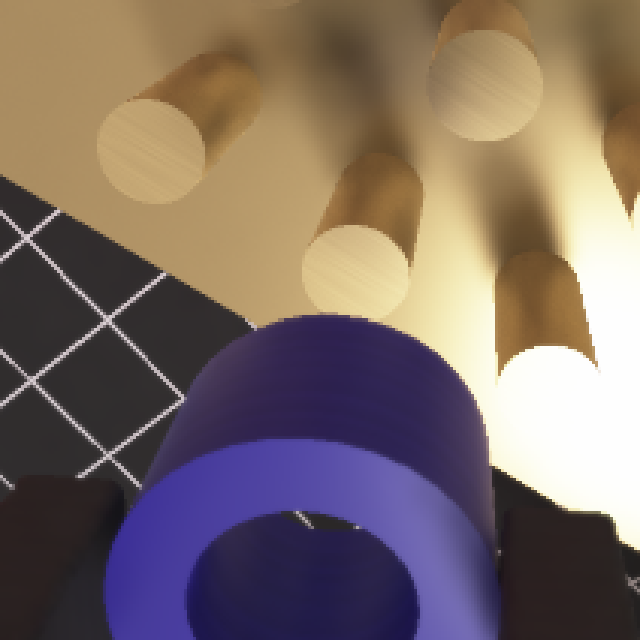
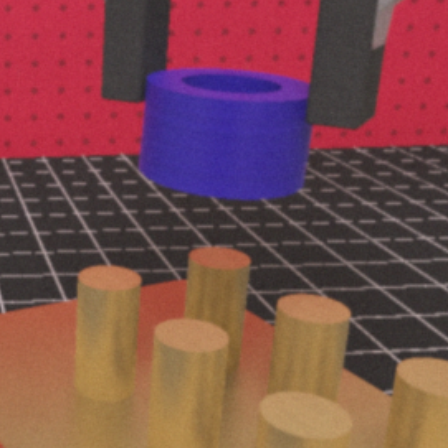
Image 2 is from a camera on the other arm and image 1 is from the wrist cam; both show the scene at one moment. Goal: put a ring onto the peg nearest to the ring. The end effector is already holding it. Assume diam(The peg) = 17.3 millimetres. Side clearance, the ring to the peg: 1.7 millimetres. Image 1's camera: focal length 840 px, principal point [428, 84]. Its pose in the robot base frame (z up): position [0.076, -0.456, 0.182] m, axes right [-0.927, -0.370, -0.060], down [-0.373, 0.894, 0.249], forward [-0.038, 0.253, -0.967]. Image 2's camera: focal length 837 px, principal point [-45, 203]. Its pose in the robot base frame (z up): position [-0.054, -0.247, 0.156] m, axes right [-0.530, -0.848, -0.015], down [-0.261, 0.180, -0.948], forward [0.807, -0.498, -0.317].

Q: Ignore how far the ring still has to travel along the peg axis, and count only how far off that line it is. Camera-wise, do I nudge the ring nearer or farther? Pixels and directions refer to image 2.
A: farther
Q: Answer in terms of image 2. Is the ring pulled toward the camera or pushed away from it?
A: pulled
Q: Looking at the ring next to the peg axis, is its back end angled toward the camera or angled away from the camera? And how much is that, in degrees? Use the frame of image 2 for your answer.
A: 1 degree toward
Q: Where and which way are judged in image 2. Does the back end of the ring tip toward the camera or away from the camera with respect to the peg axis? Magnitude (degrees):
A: 1 degree toward
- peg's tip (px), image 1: [355, 275]
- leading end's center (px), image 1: [332, 453]
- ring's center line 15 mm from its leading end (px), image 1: [311, 560]
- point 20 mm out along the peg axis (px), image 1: [334, 344]
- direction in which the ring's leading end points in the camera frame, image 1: [0.02, -0.25, 0.97]
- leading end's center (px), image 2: [218, 174]
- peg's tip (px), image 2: [191, 334]
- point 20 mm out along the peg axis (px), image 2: [197, 258]
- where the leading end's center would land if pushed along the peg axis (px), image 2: [204, 339]
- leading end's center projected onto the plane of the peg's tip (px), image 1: [376, 279]
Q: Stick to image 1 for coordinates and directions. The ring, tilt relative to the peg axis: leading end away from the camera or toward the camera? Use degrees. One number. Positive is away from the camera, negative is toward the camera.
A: 1
